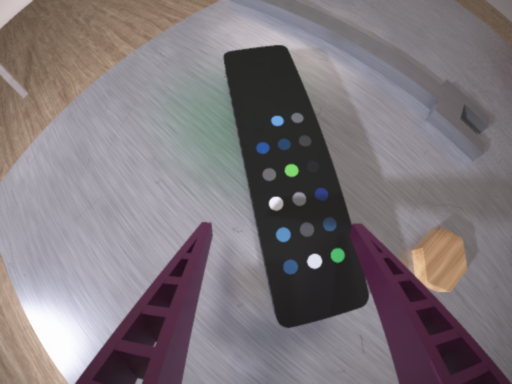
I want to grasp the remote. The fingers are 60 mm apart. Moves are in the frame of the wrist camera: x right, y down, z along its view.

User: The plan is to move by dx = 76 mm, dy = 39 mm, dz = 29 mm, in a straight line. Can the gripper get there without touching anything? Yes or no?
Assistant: No

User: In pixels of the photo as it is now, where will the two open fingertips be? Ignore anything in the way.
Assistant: (355, 285) and (434, 276)

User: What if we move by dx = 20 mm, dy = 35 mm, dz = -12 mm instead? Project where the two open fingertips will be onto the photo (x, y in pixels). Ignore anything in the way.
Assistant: (258, 318) and (393, 309)

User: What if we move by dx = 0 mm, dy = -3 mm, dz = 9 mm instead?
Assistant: (215, 219) and (344, 220)

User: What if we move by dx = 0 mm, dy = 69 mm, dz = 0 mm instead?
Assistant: (218, 363) and (337, 361)

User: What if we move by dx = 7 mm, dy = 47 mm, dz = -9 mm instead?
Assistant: (228, 338) and (363, 333)

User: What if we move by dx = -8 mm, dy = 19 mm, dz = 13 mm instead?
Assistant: (201, 262) and (324, 264)

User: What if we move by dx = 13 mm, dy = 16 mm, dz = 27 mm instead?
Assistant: (246, 250) and (354, 249)
